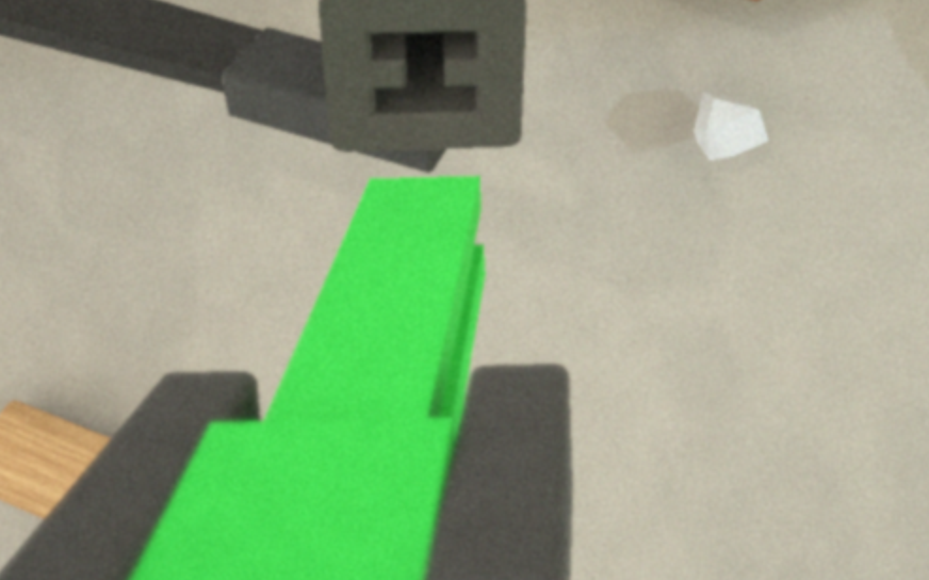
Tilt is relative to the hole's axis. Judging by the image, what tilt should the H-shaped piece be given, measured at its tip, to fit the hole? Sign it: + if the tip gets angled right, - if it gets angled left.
-8°
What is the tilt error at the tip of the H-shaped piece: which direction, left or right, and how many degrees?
Right, 8°
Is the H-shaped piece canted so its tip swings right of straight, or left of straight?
Right
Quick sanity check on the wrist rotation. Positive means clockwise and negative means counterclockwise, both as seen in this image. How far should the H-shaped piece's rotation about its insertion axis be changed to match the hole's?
4°
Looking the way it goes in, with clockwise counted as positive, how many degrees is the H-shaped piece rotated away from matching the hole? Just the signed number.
-4
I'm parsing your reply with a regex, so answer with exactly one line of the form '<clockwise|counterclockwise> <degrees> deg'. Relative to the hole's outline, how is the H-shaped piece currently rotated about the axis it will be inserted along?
counterclockwise 4 deg
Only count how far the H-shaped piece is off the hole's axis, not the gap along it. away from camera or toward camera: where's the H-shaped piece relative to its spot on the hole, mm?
away from camera, 9 mm
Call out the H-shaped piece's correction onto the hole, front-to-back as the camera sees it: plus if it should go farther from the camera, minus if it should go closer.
-9 mm
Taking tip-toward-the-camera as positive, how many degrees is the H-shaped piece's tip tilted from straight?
-21 degrees
